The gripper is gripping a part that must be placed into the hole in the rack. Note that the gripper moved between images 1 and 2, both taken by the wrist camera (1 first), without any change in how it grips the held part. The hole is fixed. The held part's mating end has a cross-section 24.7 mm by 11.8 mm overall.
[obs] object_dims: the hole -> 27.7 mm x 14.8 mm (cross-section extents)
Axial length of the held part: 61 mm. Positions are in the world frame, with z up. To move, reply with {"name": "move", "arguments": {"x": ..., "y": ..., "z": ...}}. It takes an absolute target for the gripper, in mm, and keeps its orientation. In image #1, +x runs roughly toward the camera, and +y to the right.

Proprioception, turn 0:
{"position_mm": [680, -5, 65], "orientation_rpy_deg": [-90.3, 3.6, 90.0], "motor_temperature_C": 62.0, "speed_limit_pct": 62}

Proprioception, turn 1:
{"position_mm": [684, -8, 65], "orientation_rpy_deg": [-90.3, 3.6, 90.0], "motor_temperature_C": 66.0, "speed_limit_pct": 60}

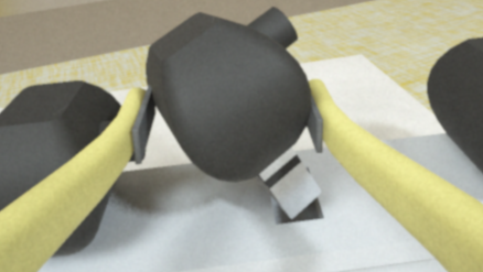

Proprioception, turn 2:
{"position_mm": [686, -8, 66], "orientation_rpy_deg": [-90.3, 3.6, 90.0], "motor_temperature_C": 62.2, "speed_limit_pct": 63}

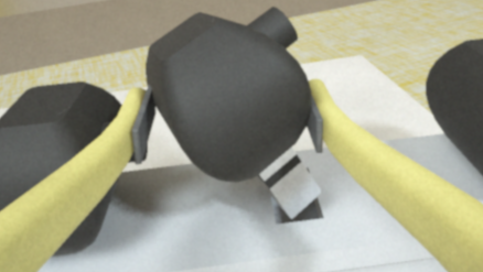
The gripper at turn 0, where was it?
[680, -5, 65]
